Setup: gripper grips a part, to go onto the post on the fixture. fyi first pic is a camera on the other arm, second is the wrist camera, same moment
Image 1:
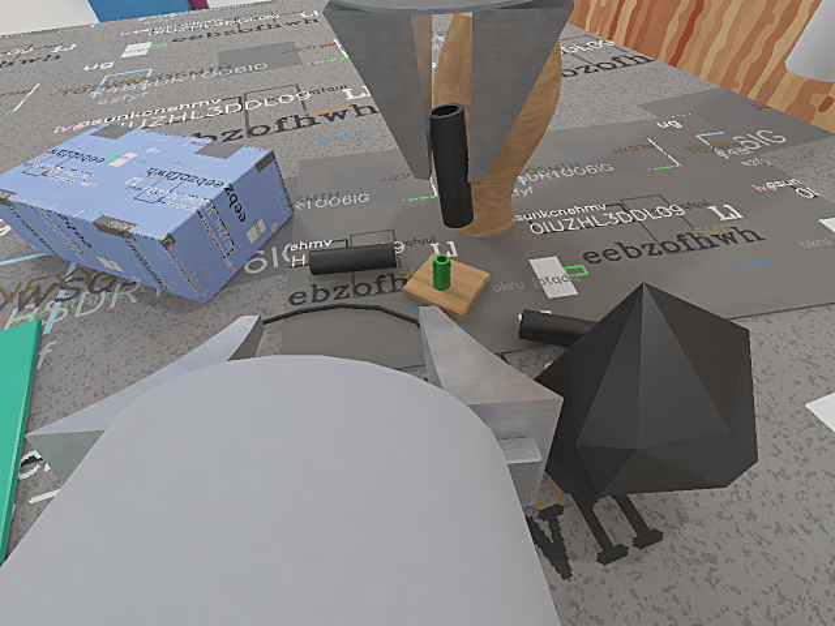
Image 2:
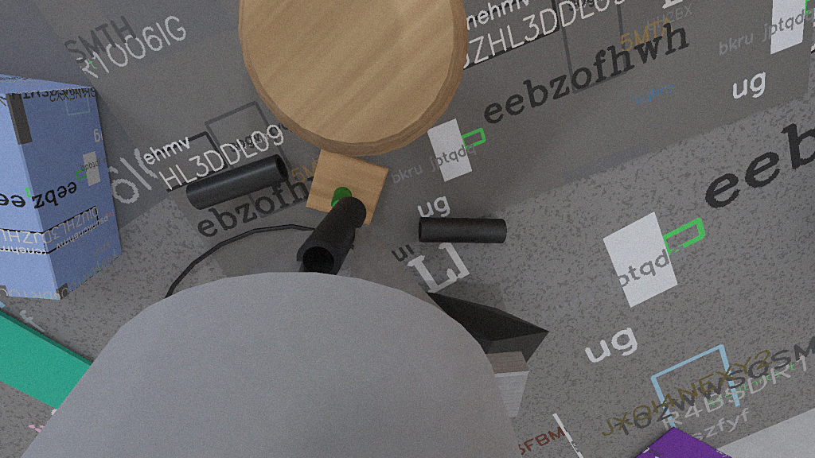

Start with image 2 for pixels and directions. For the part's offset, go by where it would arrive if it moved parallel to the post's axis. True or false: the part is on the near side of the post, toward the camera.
True

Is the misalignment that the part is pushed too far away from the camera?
No

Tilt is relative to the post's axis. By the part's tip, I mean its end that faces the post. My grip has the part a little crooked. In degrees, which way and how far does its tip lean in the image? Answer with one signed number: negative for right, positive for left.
-9°

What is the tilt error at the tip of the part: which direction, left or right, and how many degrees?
Right, 9°

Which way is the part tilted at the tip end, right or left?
Right

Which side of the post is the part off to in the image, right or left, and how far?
Right, 5.0 mm

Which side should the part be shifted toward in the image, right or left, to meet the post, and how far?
Left, 5.0 mm

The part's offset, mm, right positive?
5.0 mm
